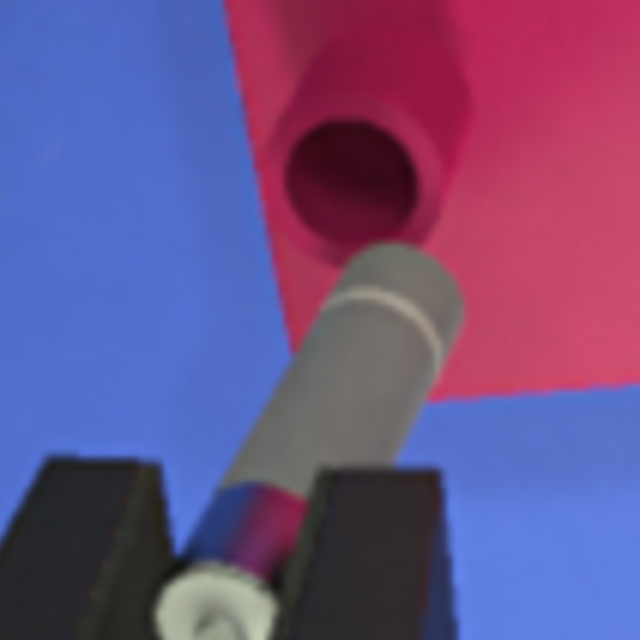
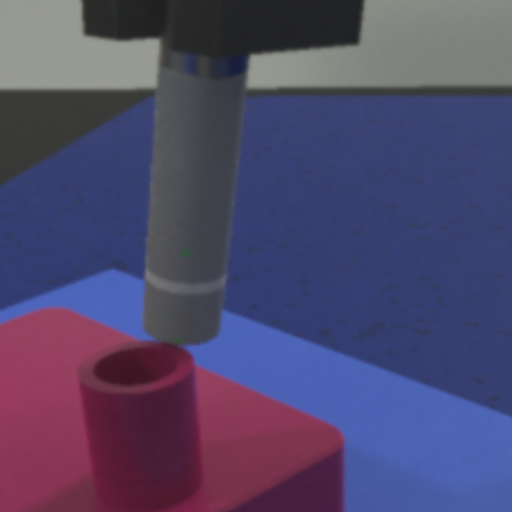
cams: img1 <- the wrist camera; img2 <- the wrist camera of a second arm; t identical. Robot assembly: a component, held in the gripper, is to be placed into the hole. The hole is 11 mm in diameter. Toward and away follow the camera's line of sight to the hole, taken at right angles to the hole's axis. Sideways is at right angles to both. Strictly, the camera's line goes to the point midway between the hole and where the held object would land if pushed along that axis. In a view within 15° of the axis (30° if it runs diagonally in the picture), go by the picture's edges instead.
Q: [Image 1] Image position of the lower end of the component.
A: (403, 299)

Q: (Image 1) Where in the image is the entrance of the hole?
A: (351, 183)

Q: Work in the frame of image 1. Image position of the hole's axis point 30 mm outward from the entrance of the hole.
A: (276, 348)

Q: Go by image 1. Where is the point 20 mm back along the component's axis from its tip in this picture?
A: (329, 435)

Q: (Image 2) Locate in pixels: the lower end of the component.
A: (180, 329)

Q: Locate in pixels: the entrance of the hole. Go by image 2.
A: (135, 365)

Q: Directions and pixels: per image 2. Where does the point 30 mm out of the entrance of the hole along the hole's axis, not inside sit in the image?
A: (109, 126)

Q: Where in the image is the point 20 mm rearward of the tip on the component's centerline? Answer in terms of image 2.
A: (193, 182)

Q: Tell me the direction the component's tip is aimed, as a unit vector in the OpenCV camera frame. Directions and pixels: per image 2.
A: [-0.06, 0.83, 0.56]

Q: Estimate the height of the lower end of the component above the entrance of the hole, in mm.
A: 1

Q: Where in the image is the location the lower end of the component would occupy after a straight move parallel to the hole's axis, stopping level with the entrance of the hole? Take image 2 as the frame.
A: (181, 335)

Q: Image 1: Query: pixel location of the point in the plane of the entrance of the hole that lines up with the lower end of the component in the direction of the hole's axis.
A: (404, 294)

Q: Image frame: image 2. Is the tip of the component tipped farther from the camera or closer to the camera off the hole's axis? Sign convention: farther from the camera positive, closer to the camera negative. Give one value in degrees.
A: 4

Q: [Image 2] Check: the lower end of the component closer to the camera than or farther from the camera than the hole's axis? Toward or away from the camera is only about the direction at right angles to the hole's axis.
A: Farther

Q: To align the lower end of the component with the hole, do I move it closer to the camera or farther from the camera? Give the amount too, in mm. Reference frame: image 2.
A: 8 mm closer

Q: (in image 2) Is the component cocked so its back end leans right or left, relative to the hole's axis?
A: Right
